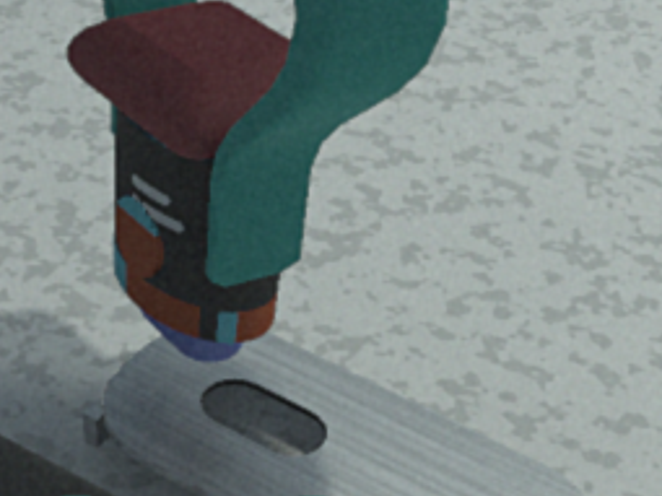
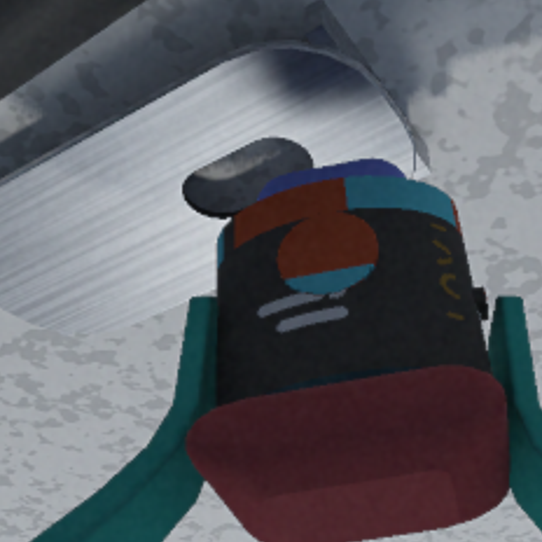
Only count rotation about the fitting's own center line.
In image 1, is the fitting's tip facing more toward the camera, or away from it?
away
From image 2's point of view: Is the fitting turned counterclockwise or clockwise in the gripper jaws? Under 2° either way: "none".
counterclockwise
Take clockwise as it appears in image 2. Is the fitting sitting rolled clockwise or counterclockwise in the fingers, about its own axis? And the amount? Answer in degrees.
counterclockwise, 10°
